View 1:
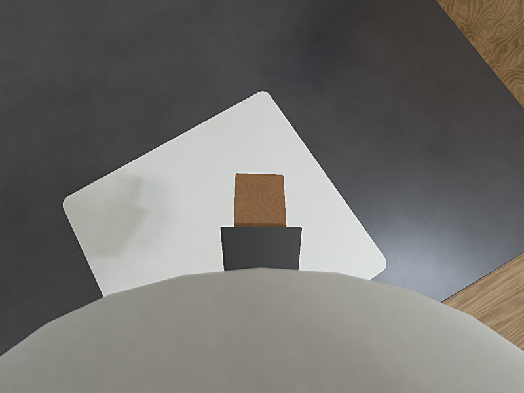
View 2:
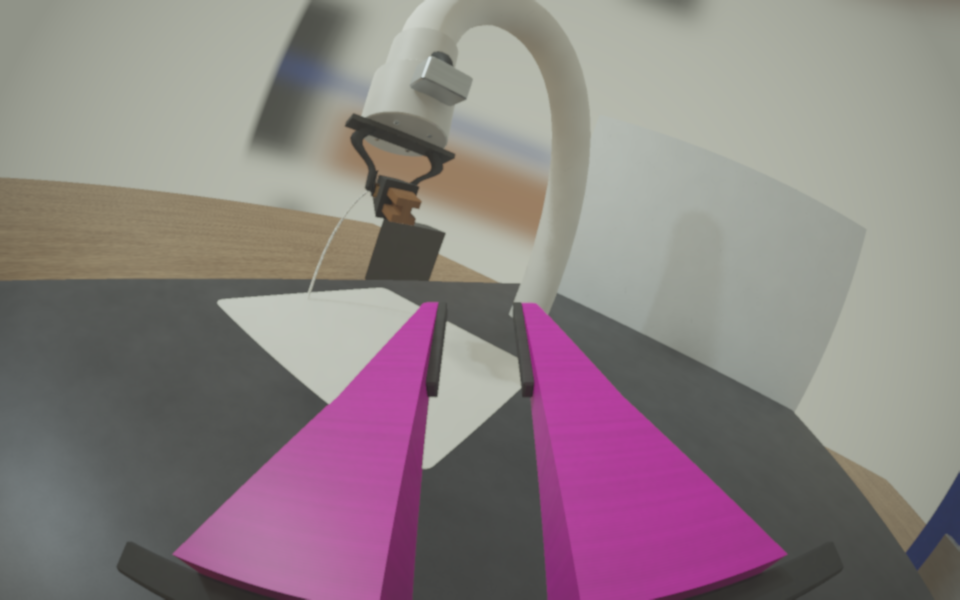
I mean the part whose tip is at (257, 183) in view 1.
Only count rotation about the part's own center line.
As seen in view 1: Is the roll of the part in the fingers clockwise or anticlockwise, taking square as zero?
Clockwise
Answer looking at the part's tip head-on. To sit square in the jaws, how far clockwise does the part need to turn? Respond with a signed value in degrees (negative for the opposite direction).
5.8
